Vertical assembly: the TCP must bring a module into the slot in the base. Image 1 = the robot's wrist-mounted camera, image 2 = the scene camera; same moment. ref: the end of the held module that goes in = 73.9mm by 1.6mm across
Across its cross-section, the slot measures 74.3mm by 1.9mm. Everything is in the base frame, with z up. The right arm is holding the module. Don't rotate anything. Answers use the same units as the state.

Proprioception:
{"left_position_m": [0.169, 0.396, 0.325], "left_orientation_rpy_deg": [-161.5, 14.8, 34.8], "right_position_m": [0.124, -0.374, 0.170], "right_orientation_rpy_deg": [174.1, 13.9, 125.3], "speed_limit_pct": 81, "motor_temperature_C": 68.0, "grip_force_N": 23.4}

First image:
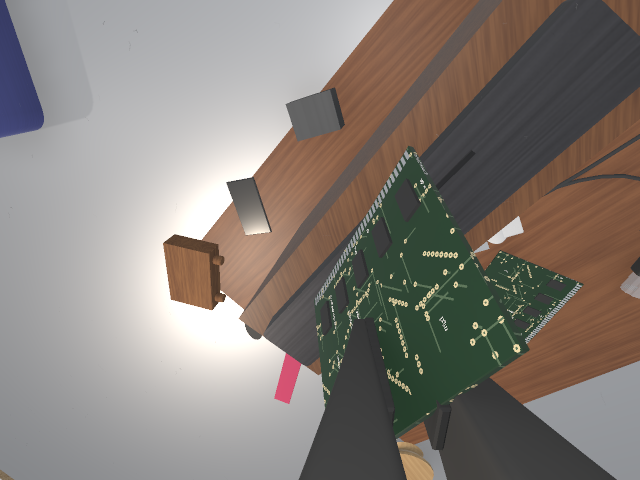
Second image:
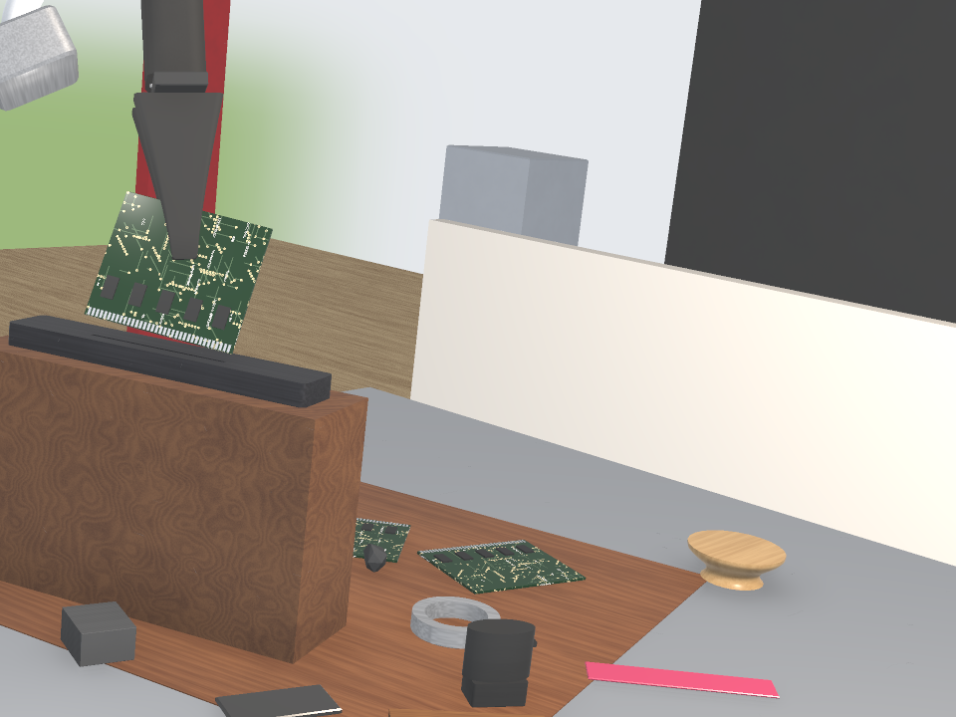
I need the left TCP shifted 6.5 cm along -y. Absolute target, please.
[0.169, 0.331, 0.325]
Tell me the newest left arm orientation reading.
[-161.5, 14.8, 34.8]
